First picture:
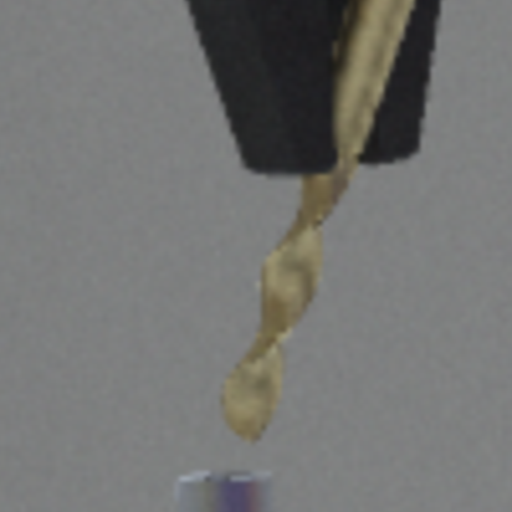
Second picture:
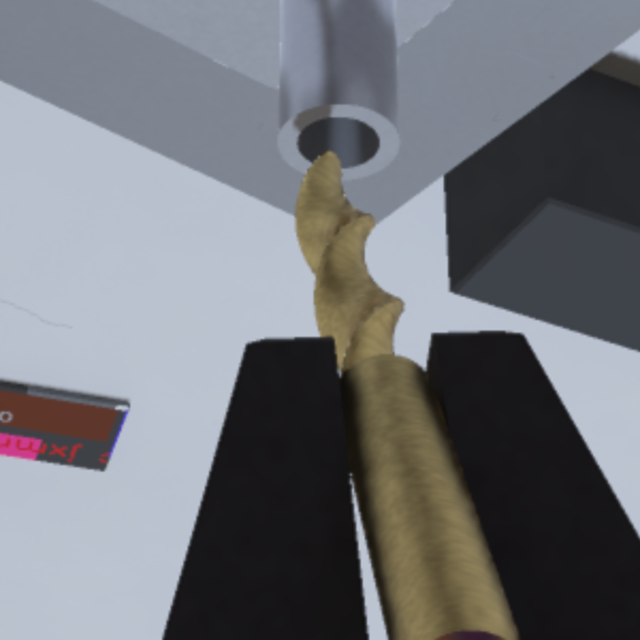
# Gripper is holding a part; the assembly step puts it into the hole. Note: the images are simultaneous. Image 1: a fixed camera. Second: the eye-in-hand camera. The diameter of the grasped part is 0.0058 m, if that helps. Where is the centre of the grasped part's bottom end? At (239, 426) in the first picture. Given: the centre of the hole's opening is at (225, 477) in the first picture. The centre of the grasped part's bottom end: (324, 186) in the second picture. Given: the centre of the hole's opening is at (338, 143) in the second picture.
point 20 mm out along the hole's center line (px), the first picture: (218, 284)
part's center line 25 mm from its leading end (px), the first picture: (306, 225)
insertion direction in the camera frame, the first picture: [0.00, 0.99, 0.12]
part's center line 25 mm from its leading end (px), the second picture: (363, 323)
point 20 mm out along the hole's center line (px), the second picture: (339, 358)
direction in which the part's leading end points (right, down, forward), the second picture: [0.00, -0.30, 0.95]
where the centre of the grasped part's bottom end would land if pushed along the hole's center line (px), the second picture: (324, 133)
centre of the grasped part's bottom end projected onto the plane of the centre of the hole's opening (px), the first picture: (241, 476)
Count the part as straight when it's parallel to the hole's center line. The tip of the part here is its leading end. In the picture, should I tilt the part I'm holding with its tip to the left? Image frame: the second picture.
No
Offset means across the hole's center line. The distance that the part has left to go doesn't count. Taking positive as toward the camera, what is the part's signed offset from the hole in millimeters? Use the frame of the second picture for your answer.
+1.3 mm
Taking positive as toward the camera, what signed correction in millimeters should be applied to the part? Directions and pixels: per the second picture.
-1.3 mm
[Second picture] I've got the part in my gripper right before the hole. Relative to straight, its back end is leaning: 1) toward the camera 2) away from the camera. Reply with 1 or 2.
1
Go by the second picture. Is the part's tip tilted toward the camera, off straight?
No.
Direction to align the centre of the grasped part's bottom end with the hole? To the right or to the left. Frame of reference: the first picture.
left
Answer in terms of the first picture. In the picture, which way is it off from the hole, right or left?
right
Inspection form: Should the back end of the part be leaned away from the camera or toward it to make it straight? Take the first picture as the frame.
The back end should be leaned 28° away from the camera.
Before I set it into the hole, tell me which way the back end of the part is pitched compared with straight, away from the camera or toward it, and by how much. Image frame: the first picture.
Toward the camera by 28°
